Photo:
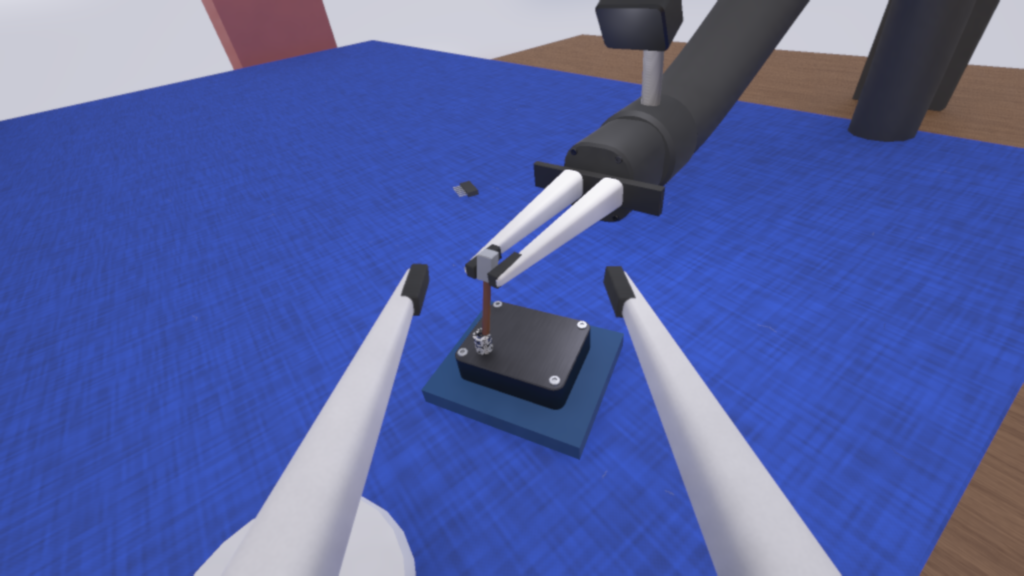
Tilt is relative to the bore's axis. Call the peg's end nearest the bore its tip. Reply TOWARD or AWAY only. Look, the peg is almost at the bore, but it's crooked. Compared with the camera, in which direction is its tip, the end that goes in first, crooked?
TOWARD
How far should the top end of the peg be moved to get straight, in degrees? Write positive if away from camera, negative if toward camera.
-3°
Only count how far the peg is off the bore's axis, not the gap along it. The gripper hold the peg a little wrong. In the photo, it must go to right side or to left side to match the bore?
Left side
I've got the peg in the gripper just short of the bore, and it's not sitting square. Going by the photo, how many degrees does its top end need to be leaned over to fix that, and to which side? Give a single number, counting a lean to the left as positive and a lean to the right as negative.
10°
